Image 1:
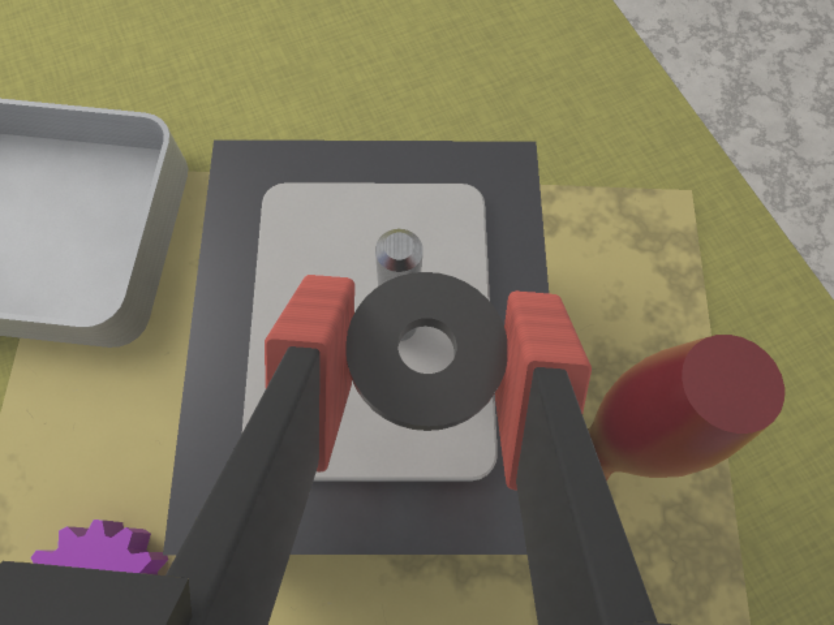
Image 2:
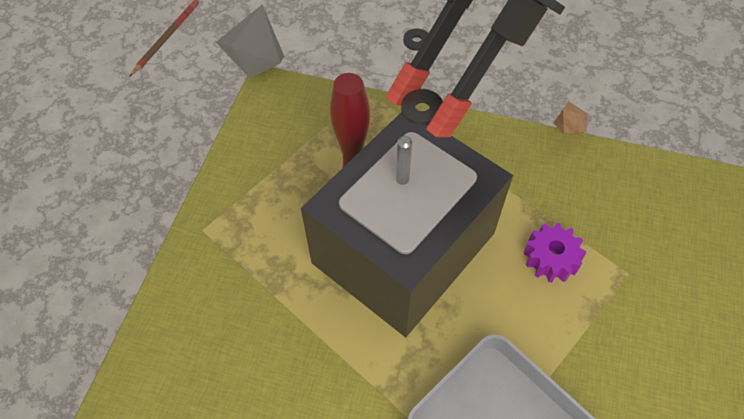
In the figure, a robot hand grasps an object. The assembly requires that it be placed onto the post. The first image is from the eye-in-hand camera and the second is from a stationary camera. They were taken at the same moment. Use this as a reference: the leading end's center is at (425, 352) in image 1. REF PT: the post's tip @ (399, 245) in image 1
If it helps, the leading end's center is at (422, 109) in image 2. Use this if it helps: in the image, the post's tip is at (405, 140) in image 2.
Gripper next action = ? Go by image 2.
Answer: Move the object 10.6 mm left and 24.5 mm towards the camera. Then slide it straight on.
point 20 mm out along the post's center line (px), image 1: (399, 197)
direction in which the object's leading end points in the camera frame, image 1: [-0.03, 0.37, 0.93]
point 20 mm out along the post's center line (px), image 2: (406, 122)
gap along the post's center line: 6.0 mm
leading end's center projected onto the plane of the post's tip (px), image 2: (421, 114)
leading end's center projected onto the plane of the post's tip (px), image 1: (424, 361)
